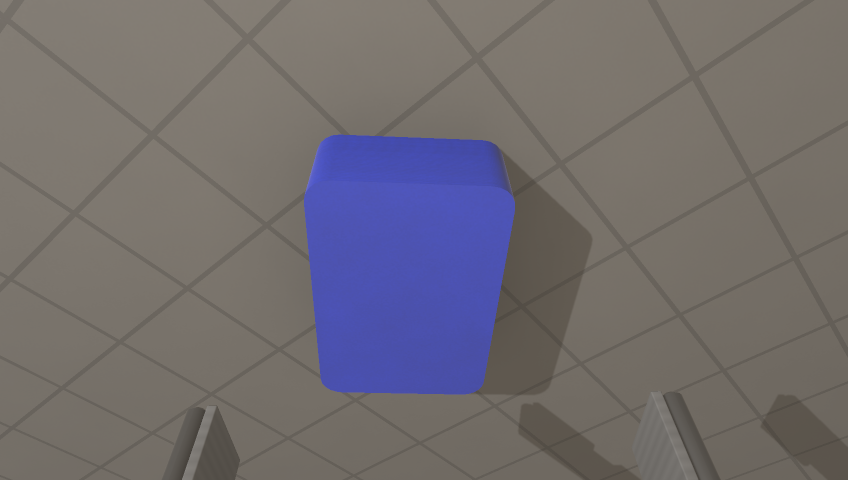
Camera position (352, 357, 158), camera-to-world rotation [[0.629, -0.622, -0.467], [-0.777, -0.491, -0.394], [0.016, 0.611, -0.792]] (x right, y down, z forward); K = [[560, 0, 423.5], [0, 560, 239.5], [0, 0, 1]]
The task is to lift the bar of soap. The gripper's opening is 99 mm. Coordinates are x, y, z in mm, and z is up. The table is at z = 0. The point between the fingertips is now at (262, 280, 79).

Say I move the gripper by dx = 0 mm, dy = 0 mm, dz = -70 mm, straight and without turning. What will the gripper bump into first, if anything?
Nothing

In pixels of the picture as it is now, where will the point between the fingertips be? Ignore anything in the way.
(428, 245)

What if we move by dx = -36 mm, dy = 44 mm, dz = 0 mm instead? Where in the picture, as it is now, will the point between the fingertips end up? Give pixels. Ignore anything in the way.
(198, 431)

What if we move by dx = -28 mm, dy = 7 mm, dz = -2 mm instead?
(345, 459)
